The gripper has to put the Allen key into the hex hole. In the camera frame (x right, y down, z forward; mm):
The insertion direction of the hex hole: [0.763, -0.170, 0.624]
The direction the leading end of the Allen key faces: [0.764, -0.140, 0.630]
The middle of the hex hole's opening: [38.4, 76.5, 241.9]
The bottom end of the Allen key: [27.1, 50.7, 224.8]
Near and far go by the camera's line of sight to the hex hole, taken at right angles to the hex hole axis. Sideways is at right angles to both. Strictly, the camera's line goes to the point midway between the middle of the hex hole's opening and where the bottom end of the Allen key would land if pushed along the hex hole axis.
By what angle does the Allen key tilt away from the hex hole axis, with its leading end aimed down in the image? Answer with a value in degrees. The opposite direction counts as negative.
1.4
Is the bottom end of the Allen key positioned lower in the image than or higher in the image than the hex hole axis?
higher
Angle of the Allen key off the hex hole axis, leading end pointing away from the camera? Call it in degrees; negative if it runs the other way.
1.1
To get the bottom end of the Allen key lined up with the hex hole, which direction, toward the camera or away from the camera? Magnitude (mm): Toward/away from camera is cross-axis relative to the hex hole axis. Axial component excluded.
away, 19.6 mm
